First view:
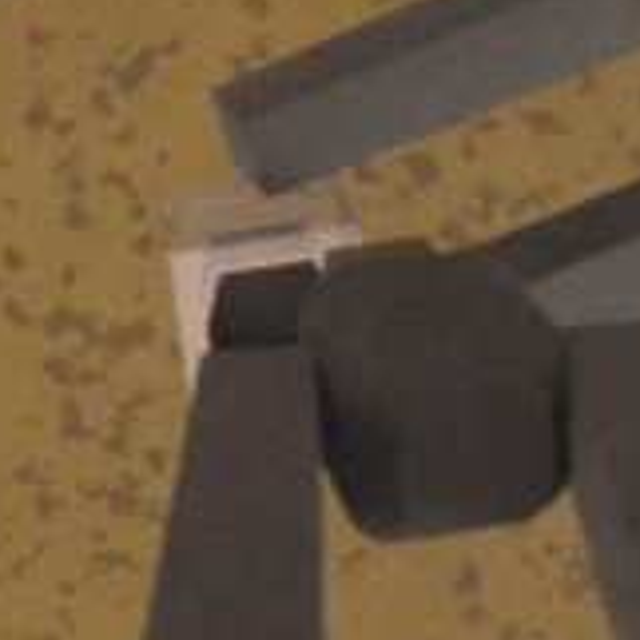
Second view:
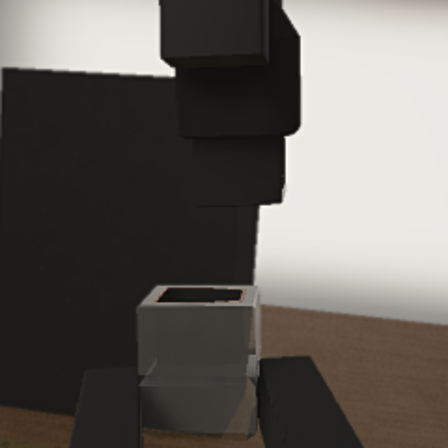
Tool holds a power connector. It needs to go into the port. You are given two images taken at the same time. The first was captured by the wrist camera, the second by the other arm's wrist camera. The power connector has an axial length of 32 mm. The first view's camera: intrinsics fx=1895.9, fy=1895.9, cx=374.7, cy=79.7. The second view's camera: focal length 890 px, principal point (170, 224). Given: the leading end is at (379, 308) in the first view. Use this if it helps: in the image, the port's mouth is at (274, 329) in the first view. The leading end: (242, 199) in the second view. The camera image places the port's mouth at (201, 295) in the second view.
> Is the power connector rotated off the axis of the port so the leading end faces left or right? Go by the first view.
Left

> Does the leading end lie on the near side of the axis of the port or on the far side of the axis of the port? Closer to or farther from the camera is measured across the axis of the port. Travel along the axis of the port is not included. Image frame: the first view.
Near side

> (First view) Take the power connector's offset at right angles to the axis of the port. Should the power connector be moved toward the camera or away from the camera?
away from the camera

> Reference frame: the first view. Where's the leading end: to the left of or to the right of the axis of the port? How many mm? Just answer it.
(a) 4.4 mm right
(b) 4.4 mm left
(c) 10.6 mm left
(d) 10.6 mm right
d

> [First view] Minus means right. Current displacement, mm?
-10.6 mm

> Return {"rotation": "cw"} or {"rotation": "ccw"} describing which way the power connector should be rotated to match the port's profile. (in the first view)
{"rotation": "ccw"}

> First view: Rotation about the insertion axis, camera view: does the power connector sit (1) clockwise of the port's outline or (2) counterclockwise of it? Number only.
1
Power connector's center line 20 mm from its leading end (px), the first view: (436, 396)
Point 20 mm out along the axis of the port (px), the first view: (294, 413)
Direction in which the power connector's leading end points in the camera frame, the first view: [-0.24, -0.26, 0.93]
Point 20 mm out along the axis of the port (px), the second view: (198, 184)
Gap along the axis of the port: 18.0 mm
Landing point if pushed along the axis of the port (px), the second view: (244, 305)
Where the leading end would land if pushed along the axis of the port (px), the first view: (354, 241)

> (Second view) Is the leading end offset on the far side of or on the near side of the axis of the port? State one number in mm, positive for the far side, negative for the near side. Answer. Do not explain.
-10.2
